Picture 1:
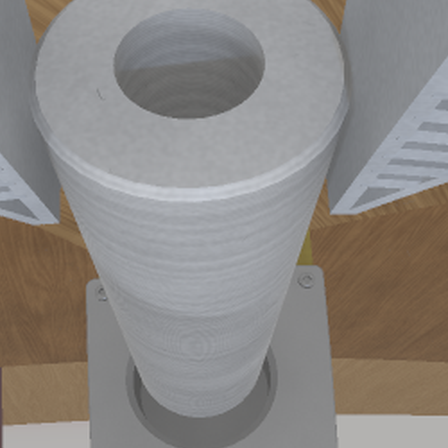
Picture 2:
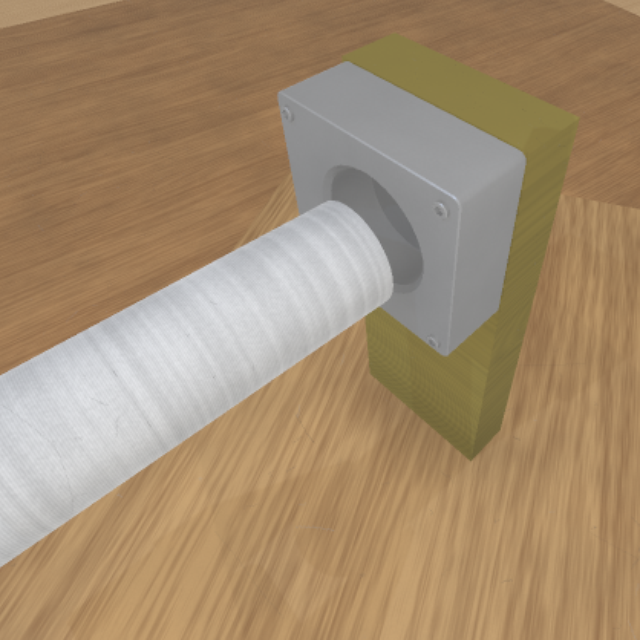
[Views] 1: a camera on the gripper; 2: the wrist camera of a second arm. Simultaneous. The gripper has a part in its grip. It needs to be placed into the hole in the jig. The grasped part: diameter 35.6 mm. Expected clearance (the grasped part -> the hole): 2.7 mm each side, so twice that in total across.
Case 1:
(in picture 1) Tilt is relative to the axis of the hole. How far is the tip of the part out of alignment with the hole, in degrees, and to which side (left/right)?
2 degrees, left
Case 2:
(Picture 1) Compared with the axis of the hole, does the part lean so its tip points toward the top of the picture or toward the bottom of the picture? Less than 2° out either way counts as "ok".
ok
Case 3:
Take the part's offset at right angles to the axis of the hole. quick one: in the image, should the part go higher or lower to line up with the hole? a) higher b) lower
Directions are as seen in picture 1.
b
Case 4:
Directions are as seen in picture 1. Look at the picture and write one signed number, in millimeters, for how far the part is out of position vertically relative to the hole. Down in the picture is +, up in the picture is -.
-4 mm
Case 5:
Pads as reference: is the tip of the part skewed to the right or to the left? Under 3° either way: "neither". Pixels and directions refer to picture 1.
neither
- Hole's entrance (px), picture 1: (201, 376)
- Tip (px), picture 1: (199, 357)
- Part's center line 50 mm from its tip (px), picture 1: (197, 302)
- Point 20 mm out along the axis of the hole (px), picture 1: (197, 358)
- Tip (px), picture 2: (354, 253)
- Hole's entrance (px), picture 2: (370, 232)
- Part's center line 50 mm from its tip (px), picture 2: (207, 342)
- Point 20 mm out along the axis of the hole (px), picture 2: (319, 266)
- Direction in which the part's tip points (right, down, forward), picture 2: [0.71, -0.49, 0.50]
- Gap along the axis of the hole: 7 mm
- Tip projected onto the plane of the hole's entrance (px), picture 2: (370, 241)
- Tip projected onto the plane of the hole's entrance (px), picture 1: (200, 363)
